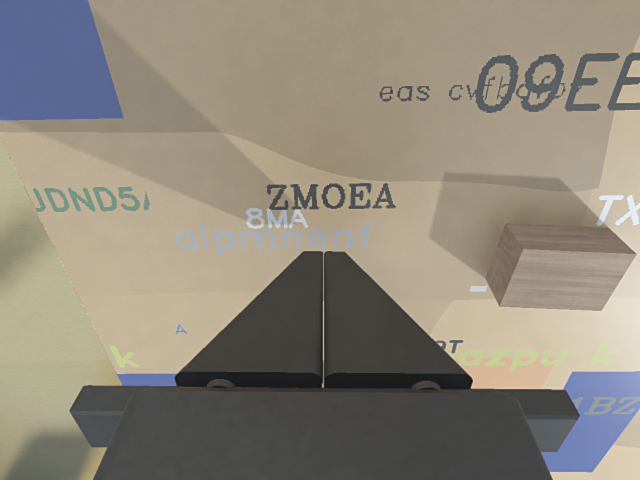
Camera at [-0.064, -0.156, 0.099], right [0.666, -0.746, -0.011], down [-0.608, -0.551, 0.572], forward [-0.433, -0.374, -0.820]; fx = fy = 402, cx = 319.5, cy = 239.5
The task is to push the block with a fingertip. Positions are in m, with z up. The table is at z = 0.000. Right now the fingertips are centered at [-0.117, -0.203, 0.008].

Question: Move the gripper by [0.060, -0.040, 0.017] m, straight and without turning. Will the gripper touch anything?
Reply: No.
